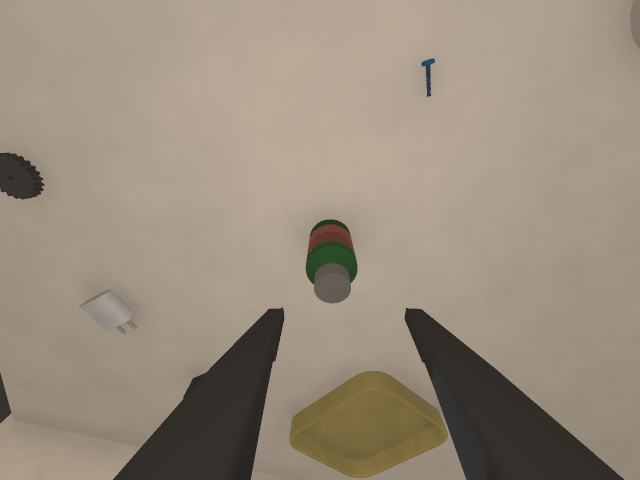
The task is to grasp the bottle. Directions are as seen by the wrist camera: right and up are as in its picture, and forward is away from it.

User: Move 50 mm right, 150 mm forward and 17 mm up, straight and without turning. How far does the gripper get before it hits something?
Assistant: About 61 mm

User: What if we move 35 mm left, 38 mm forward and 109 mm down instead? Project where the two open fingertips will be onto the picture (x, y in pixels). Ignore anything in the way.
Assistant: [239, 460] and [330, 461]

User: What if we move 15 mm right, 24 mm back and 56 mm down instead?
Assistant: [313, 470] and [466, 472]

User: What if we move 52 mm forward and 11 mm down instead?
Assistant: [294, 305] and [379, 305]

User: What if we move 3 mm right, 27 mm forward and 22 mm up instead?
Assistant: [295, 263] and [394, 262]
